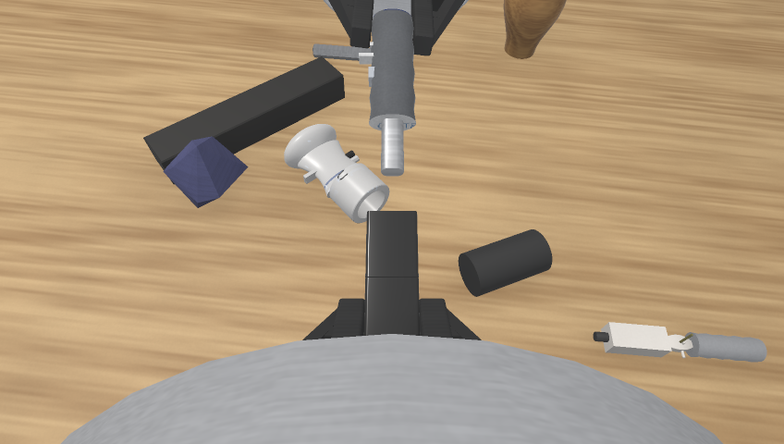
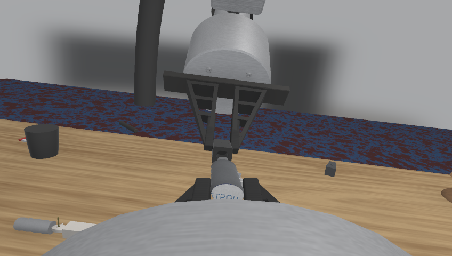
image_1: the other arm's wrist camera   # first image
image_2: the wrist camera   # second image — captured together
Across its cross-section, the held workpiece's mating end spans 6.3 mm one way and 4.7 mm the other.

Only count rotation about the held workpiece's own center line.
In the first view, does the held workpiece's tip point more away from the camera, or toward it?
Toward
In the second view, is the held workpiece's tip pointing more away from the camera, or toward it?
Away
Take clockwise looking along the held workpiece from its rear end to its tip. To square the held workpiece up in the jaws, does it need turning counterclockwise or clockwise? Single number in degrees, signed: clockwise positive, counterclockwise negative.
-7
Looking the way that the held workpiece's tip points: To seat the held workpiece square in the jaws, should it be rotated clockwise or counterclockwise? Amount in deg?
Counterclockwise, 7°
